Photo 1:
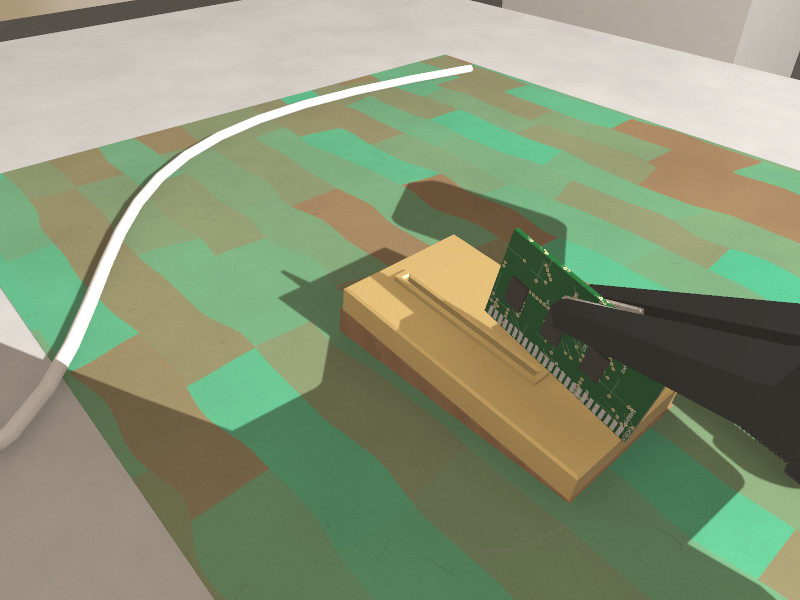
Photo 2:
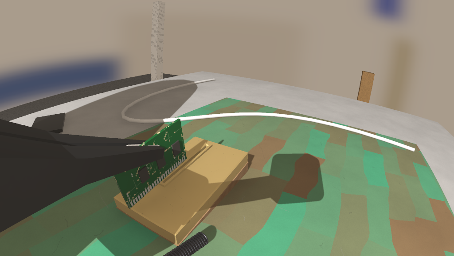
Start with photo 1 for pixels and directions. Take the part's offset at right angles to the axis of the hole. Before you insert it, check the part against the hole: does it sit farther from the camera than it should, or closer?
Closer
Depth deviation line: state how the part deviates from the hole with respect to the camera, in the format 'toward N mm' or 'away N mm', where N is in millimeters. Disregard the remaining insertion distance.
toward 14.4 mm
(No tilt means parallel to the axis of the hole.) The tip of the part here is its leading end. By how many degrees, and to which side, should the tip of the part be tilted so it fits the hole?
5.5° to the right
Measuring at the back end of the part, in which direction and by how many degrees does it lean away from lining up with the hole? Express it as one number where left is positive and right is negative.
-5.5°
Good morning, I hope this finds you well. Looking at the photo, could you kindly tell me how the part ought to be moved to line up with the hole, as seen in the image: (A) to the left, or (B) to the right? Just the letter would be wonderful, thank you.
A
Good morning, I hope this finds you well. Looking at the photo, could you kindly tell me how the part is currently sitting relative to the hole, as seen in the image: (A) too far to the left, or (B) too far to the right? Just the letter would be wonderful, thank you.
B
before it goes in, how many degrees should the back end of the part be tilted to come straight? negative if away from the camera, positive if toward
-3.2°
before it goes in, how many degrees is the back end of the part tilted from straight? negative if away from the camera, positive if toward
+3.2°
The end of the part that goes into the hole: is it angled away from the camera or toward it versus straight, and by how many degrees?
Away from the camera, 3.2°
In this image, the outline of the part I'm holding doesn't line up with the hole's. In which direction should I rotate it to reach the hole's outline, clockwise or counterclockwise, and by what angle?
Counterclockwise, 3.7°.
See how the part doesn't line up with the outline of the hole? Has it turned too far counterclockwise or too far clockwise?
clockwise
